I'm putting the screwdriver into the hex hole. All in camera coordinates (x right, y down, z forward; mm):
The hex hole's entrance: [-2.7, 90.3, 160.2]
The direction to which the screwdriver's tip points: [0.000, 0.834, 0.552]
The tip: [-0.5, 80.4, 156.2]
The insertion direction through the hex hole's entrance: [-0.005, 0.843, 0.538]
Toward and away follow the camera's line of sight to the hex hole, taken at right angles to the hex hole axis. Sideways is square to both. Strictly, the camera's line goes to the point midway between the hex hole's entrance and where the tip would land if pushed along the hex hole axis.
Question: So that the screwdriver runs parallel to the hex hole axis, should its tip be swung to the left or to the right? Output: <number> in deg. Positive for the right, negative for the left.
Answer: 0

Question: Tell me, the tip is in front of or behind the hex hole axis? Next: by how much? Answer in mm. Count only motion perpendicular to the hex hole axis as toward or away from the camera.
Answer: 2 mm behind

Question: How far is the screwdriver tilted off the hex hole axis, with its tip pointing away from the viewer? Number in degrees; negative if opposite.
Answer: +1
